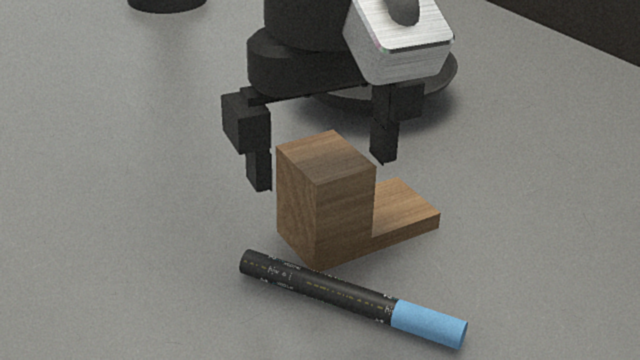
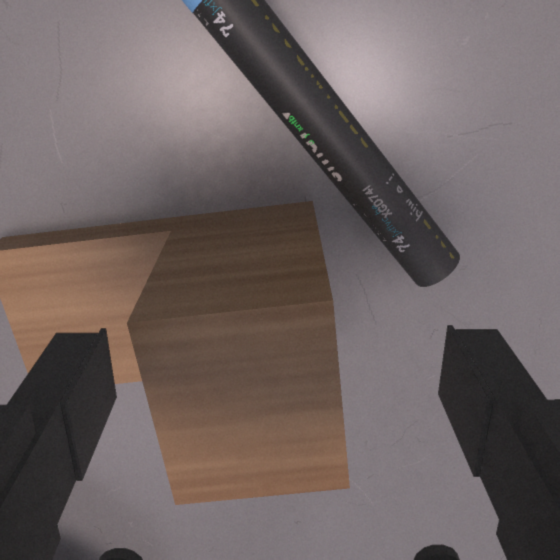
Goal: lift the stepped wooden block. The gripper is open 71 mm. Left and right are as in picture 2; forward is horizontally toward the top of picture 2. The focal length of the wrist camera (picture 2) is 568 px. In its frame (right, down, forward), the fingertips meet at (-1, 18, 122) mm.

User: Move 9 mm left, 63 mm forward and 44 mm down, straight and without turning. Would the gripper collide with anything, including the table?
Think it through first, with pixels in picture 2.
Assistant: Path of the gripper's tip: (277, 361) to (239, 38)
Height above the table: 65 mm to 21 mm
Nothing is in the way.
Answer: No

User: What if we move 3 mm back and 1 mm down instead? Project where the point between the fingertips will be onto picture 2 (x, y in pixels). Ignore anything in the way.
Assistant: (276, 369)

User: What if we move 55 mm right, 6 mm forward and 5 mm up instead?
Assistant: (550, 351)
